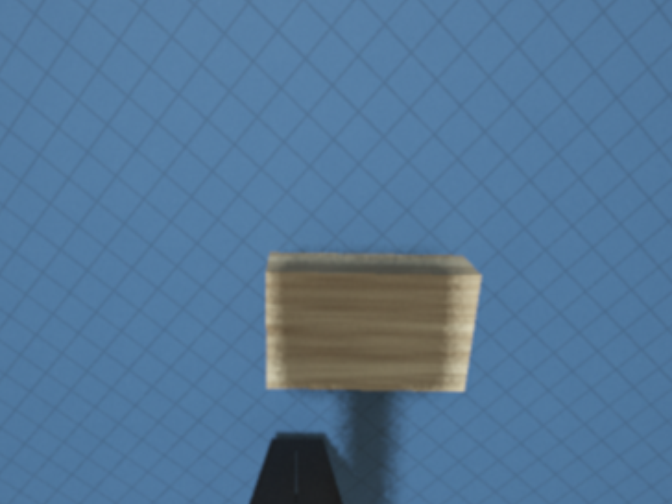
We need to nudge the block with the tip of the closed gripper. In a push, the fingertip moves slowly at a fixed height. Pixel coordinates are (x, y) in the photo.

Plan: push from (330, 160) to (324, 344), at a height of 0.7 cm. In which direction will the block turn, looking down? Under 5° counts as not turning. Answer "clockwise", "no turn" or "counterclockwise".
counterclockwise
